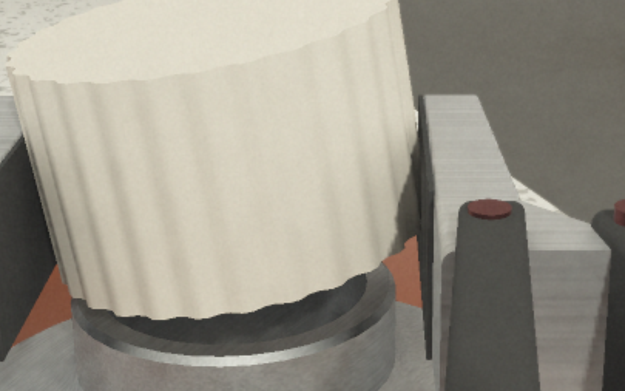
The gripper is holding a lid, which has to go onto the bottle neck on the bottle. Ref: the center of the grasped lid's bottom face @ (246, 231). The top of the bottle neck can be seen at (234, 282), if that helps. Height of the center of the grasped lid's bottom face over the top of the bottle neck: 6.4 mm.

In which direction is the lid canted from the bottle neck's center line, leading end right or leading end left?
Right
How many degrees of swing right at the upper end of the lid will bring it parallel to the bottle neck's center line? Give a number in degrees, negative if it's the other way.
9
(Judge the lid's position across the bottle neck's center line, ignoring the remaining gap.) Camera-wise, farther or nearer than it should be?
Farther
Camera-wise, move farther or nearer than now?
Nearer
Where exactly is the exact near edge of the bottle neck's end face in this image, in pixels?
(237, 356)
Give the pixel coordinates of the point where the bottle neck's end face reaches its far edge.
(233, 223)
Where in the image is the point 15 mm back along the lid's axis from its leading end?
(224, 128)
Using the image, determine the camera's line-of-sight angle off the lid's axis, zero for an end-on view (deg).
68
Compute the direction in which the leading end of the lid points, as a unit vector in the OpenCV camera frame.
[0.15, 0.92, 0.35]
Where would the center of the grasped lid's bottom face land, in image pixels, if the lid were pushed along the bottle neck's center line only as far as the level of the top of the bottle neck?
(247, 275)
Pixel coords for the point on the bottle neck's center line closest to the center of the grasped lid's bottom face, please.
(233, 238)
